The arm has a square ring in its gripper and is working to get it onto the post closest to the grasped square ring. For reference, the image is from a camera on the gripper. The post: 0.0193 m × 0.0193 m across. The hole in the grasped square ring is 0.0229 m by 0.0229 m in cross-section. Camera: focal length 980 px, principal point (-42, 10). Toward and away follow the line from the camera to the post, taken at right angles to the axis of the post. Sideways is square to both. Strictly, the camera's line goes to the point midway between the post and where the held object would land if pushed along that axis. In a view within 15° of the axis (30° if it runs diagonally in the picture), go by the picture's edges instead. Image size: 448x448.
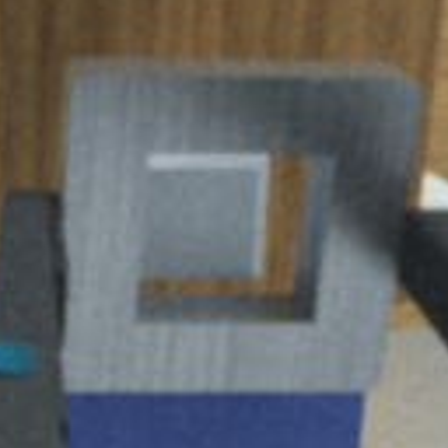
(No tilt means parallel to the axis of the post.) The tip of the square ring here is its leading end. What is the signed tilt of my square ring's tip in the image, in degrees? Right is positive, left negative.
-5°

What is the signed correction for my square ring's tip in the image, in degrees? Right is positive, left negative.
5°

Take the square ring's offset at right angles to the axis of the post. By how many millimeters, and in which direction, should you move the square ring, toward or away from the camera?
1.2 mm away from the camera

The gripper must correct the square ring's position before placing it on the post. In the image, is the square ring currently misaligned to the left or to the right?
To the right

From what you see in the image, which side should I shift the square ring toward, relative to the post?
The left

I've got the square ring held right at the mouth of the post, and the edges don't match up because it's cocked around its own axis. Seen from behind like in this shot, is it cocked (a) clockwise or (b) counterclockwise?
a

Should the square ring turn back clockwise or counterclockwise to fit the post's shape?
counterclockwise

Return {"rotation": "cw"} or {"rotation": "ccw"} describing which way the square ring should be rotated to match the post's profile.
{"rotation": "ccw"}
